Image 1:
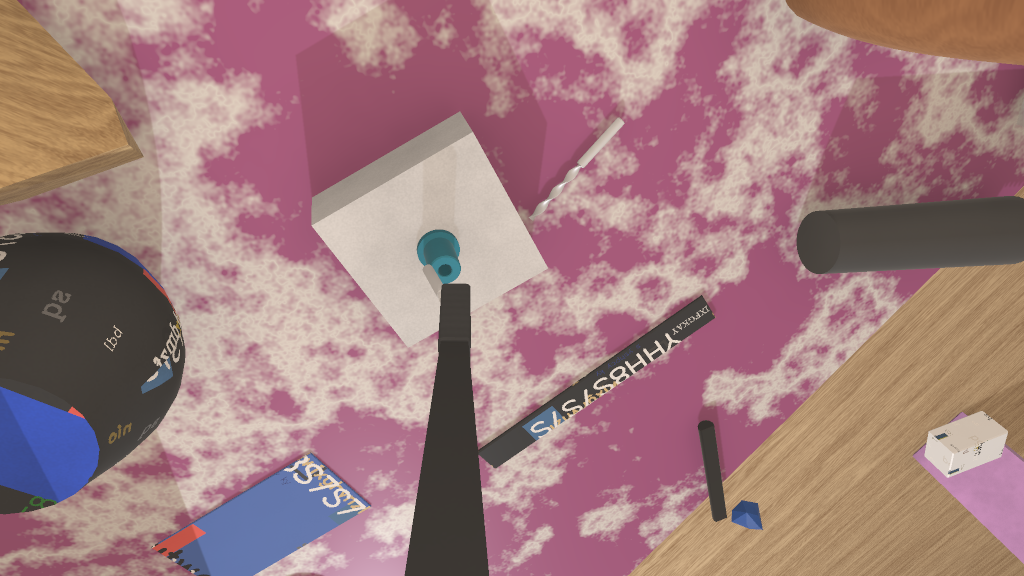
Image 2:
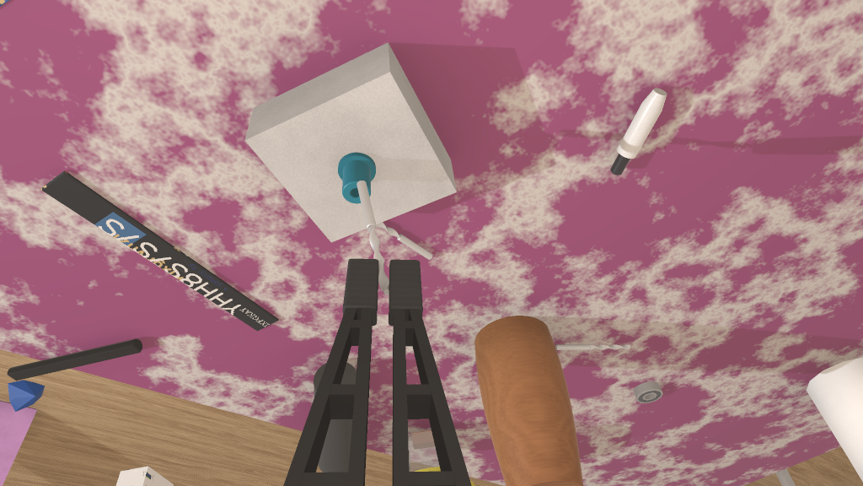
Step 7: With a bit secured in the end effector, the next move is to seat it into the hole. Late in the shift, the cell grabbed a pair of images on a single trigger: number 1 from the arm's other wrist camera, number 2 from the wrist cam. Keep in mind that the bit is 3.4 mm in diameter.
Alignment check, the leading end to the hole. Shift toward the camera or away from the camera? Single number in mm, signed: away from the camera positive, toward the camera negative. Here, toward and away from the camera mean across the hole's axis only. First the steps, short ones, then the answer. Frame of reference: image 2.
Image 2: leading end at [361, 183], hole at [356, 193]
Image 1: leading end at [427, 269], hole at [445, 270]
Let g be the gap along the axis, d the offset away from image 2's camera, and s the offset to the right in image 2
s ≈ 1.7 mm
In image 2 it looks -3.7 mm out along the axis: 0.63 g + 0.77 d = -3.7
In image 1 it looks -5.1 mm across the axis (right is positive): 0.96 d + 0.29 s = -5.1
Solving: g = 1.2 mm, d = -5.8 mm
So: 5.8
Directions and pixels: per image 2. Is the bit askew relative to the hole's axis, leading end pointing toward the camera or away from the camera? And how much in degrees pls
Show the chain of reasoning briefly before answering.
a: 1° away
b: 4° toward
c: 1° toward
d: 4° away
If it were straight, the bit would be seen about 38° from end-on
It's seen about 42° from end-on
Its tail end leans 42 - 38 = 4° away from the camera, so its leading end points toward the camera
So: b
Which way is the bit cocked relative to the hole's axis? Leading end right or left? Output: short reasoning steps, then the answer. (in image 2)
Leading end at [361, 183]
30 mm back along its center line: [375, 244]
If it were straight, that would be at [360, 241]
The difference has a component of 14.9 px right
At about 3.12 px/mm, that's 14.9 / 3.12 = 4.8 mm
Its tail end leans asin(4.8 / 30) = 9° that way, so its leading end points left
So: left
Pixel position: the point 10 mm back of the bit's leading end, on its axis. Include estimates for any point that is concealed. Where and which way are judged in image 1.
[434, 280]
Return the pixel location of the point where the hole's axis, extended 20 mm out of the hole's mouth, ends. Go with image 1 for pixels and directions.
[455, 303]
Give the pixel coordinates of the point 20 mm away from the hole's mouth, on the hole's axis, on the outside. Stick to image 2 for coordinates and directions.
[355, 230]
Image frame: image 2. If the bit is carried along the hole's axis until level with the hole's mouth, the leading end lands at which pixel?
[361, 180]
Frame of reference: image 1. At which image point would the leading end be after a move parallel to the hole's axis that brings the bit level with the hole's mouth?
[427, 267]
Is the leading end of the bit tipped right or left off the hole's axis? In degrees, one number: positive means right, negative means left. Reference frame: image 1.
-6
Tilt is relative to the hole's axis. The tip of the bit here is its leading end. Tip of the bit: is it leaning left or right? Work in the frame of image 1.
Left.
